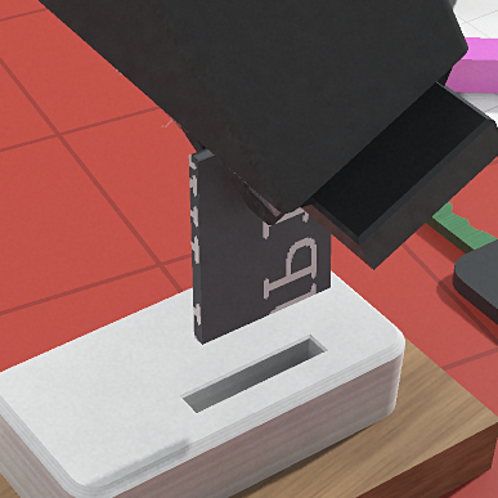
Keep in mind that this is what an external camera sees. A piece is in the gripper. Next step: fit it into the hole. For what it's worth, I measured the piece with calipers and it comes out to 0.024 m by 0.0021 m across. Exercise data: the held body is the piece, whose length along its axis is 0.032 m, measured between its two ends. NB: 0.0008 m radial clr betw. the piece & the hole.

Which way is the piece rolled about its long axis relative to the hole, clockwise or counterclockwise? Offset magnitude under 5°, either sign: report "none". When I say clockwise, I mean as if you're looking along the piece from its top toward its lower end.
none
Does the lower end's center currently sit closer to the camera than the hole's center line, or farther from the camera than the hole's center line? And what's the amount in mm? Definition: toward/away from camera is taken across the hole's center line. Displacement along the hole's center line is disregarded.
5.8 mm closer
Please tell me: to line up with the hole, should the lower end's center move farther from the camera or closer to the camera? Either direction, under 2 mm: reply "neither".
farther
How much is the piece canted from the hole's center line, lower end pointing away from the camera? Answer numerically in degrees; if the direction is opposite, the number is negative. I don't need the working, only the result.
-5
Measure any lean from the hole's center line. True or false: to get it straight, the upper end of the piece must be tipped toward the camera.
True
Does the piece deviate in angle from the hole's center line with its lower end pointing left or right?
right
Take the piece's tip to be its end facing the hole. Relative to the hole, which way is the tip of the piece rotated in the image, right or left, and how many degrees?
Right, 5 degrees
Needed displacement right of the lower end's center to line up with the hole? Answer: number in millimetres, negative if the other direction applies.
-0.4
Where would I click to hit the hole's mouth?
(254, 373)
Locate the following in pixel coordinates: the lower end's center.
(263, 313)
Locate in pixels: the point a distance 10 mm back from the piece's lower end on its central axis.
(263, 258)
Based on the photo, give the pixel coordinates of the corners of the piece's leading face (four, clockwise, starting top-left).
(194, 338), (321, 282), (330, 288), (202, 345)
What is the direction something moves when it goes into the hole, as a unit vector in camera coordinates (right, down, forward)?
[0.00, 0.82, 0.57]
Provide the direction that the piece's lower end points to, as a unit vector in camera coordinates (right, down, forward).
[0.07, 0.87, 0.48]
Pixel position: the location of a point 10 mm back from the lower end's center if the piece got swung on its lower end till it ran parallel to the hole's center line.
(268, 262)
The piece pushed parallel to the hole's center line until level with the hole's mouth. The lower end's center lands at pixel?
(254, 399)
